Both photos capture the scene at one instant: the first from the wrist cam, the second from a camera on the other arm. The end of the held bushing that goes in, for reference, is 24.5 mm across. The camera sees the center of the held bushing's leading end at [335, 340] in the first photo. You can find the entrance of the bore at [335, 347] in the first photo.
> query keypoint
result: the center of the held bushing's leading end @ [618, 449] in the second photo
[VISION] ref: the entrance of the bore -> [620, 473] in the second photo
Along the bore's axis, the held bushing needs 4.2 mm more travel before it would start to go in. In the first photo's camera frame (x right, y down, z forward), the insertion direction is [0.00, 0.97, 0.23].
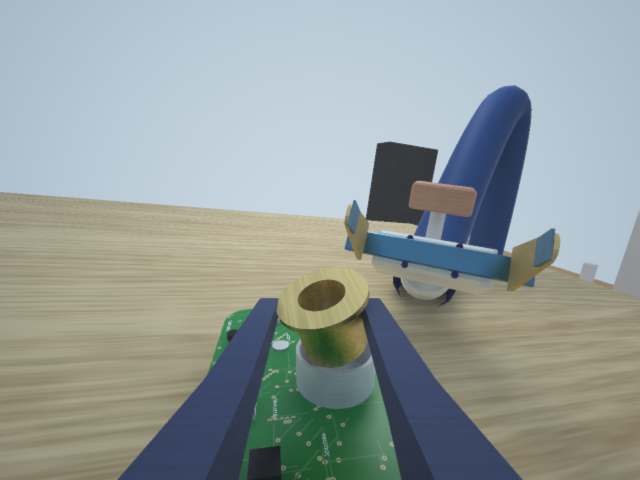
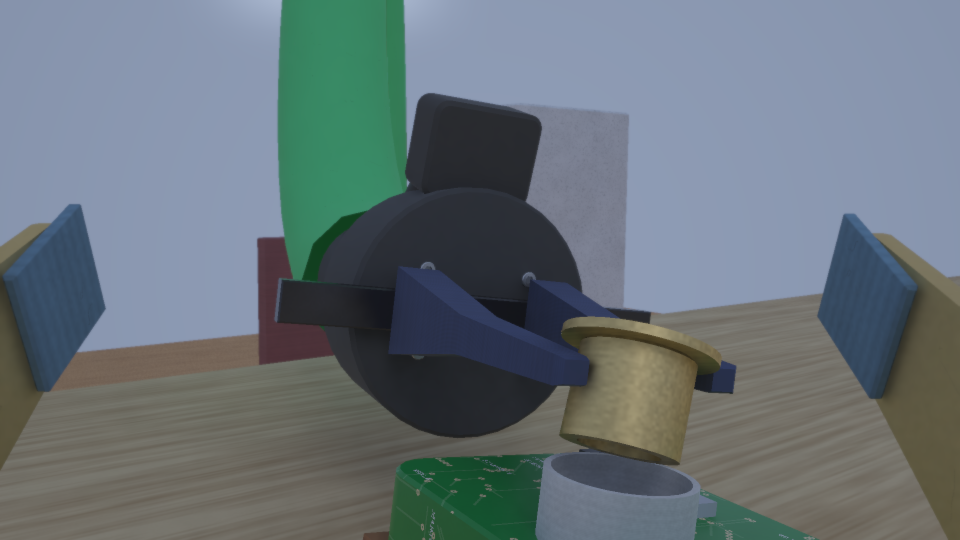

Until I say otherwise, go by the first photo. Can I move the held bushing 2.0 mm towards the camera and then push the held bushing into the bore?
Not yet. That move goes the wrong way. Tilt the held bushing's back end 13° right and 14° away from the camera, pivoting on its leading end. Move the held bushing 2.0 mm away from the camera. Then guide it straight in.
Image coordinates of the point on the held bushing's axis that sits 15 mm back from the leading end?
[326, 311]
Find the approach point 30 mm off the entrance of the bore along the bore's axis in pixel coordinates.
[336, 275]
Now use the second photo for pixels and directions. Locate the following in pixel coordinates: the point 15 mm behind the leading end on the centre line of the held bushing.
[633, 378]
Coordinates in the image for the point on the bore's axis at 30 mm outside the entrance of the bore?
[639, 324]
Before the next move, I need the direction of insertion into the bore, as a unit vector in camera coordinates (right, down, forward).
[-0.11, 0.99, 0.04]
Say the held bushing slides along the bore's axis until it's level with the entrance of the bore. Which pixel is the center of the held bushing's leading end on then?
[616, 470]
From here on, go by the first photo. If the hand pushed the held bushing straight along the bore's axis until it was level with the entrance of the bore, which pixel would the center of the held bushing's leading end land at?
[335, 350]
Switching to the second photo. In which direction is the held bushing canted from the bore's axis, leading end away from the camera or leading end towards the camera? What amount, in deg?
19° towards
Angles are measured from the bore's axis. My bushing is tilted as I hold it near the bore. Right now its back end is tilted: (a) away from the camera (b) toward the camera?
a
